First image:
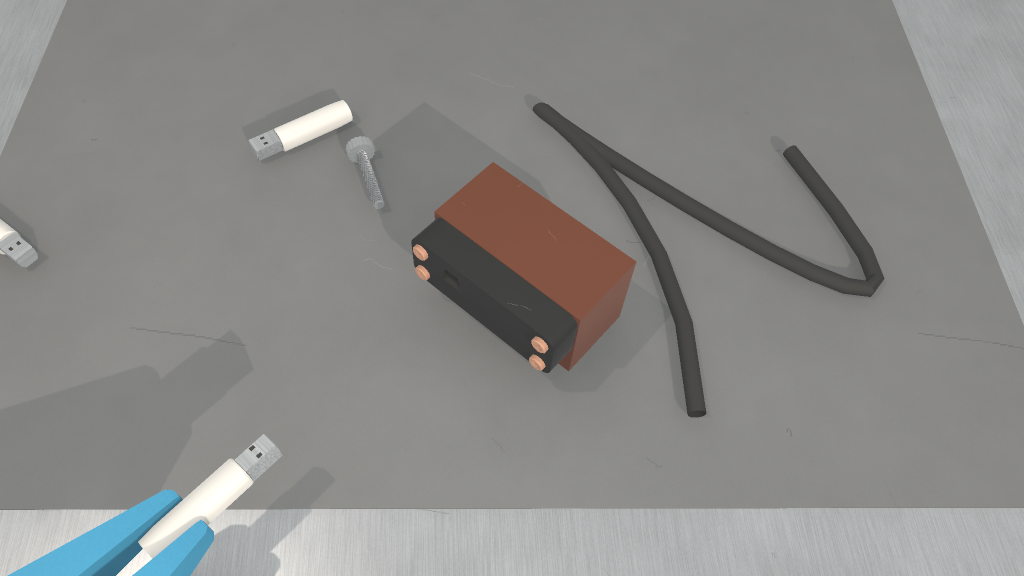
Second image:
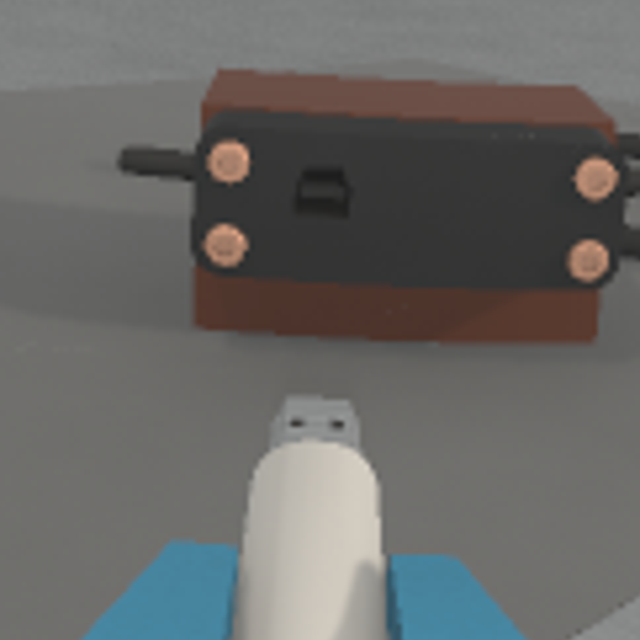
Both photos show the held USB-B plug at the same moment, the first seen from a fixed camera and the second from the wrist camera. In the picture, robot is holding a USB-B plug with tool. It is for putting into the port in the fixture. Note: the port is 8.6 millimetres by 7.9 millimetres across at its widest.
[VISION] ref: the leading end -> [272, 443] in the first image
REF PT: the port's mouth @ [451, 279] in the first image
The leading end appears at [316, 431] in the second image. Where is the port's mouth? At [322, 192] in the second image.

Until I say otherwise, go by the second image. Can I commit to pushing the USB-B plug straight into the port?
Yes. It's lined up and straight, so guide it straight in.
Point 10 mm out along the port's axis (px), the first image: [432, 297]
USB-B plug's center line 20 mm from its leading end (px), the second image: [312, 539]
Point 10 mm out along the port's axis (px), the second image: [322, 210]
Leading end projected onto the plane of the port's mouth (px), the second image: [322, 192]
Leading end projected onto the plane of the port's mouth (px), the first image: [451, 280]
